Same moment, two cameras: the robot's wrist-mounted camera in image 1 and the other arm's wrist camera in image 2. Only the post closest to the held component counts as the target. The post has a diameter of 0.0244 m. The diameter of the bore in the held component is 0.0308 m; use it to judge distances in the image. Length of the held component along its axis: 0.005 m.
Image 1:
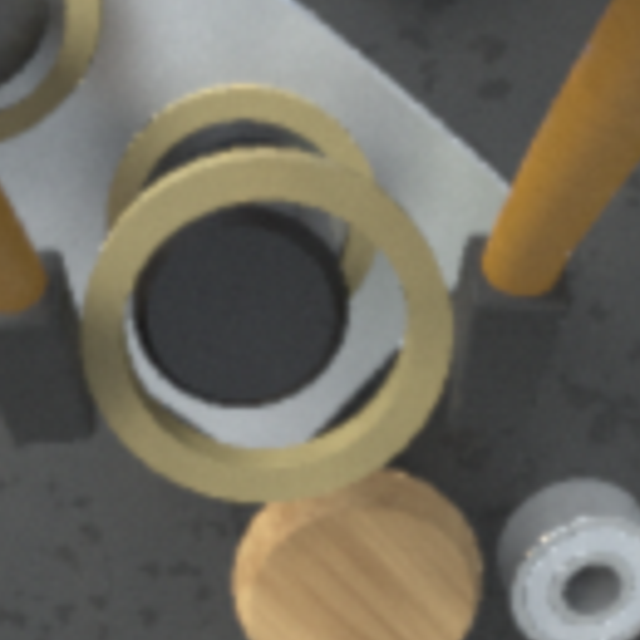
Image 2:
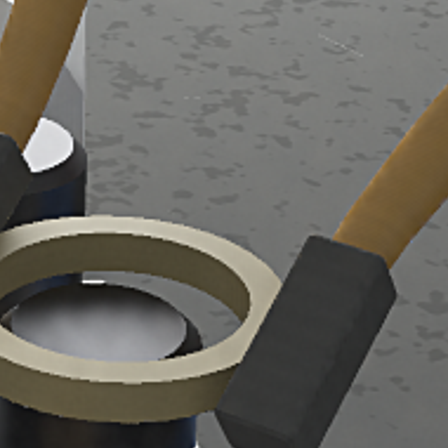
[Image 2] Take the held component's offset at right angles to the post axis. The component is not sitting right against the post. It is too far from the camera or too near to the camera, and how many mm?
Too near to the camera, by 2 mm.
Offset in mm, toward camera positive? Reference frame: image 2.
2 mm
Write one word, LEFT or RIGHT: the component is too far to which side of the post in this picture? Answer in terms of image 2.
RIGHT
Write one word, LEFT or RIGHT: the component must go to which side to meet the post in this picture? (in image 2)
LEFT
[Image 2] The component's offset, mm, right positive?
2 mm
